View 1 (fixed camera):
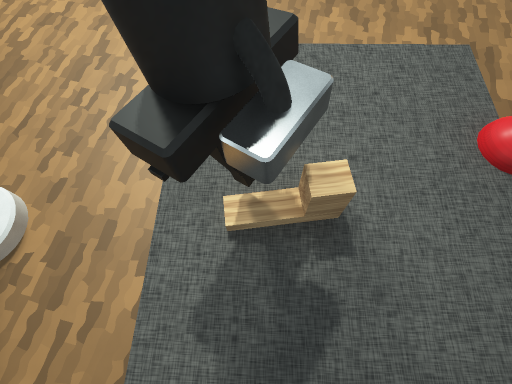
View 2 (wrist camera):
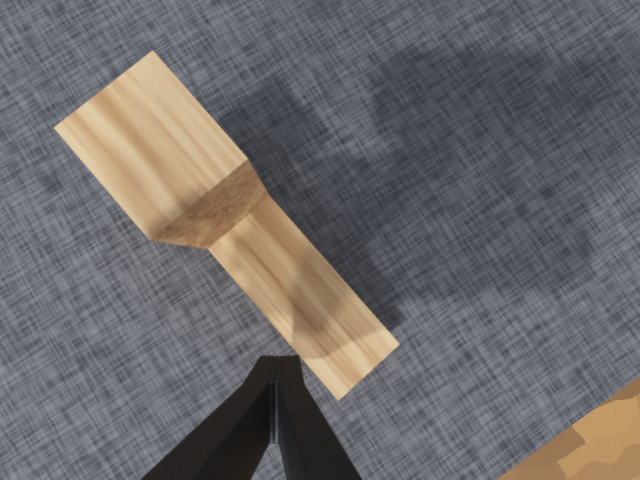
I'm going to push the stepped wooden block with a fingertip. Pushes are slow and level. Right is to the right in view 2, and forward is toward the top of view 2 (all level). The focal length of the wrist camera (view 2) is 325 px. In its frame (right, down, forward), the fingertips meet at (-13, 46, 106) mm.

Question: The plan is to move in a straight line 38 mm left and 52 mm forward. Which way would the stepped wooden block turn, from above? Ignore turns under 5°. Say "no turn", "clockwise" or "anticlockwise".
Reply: clockwise

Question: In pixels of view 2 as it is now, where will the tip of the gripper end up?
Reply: (166, 222)

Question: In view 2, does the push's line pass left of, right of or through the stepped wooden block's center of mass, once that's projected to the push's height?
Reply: Left of it

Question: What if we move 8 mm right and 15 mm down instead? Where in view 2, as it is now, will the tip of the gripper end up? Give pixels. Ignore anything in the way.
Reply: (303, 366)

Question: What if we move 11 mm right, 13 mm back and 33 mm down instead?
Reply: (313, 384)
